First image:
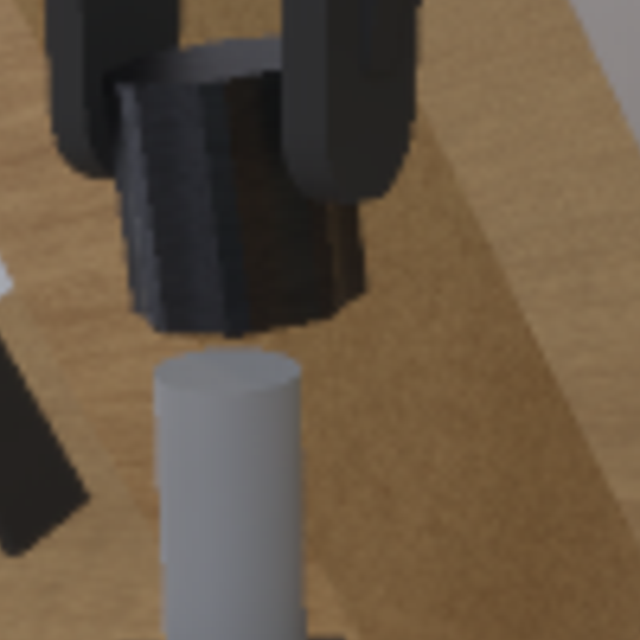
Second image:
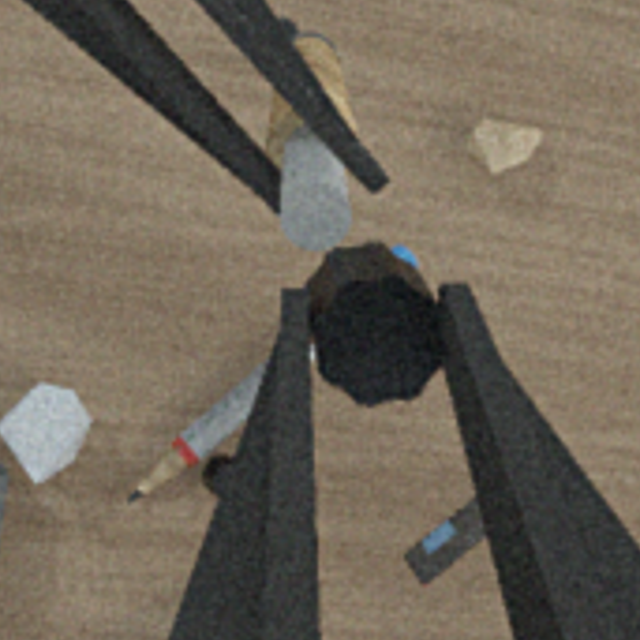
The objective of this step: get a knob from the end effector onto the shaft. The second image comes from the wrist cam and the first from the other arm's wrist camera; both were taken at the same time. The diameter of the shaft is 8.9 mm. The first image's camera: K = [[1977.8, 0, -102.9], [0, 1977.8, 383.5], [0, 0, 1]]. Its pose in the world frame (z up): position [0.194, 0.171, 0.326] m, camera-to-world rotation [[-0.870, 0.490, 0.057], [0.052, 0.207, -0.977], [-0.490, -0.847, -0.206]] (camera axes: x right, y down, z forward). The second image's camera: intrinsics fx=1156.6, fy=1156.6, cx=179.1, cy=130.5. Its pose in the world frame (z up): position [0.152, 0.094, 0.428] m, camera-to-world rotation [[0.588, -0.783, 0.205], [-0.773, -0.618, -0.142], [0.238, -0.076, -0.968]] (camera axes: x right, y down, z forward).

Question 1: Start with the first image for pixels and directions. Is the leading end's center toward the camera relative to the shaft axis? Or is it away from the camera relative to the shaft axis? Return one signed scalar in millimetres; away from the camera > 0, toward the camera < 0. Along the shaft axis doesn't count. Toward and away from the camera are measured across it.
12

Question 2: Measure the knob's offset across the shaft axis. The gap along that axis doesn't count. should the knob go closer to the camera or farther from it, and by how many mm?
closer to the camera, 12 mm

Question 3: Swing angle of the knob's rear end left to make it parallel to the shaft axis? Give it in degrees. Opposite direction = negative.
-4.6

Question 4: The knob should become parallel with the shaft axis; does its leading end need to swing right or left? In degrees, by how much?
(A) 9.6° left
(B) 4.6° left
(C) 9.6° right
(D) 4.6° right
B

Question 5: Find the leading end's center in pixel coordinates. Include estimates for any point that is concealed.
(249, 303)

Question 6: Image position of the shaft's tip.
(226, 370)

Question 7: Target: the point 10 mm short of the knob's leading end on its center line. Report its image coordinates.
(232, 157)

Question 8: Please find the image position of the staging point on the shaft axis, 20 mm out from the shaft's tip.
(216, 43)

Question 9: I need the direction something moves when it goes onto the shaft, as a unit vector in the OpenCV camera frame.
[0.08, 0.95, 0.31]

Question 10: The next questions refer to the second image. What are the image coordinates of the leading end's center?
(363, 299)

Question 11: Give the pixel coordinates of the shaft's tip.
(315, 216)

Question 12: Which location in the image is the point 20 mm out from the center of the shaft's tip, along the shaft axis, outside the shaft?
(317, 265)

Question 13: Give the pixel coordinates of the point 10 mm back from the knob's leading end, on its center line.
(373, 324)

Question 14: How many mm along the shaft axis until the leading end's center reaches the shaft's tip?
1 mm

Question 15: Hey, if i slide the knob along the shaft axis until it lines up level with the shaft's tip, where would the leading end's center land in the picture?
(363, 297)

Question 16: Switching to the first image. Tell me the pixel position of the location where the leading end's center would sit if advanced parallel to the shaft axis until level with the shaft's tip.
(249, 314)
